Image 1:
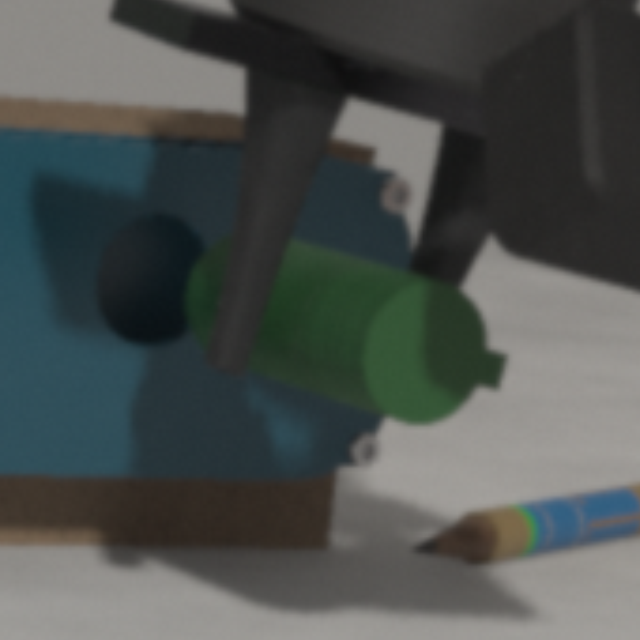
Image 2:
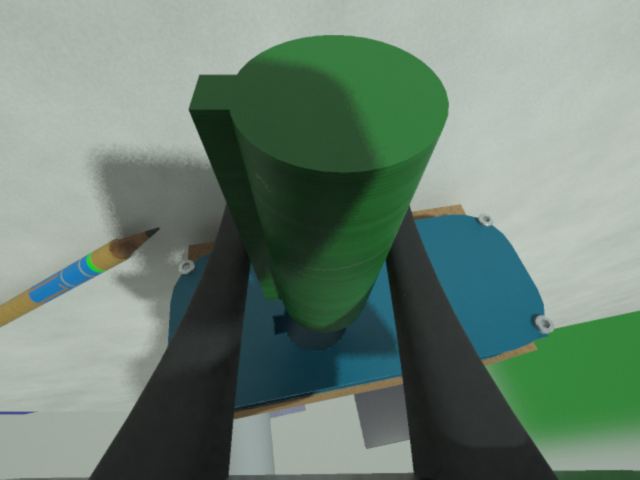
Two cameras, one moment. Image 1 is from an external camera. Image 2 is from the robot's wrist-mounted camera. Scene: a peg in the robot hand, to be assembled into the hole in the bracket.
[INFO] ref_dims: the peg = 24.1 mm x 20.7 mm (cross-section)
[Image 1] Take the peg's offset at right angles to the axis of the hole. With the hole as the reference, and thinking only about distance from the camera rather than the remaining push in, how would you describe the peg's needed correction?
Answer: Further from the camera

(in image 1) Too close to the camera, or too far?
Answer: Too close.

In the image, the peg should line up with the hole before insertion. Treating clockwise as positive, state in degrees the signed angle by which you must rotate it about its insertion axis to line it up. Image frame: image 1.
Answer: -10°

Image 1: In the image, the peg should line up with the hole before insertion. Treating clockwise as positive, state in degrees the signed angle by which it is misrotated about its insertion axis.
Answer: +10°

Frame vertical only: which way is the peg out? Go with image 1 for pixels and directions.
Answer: Toward the top
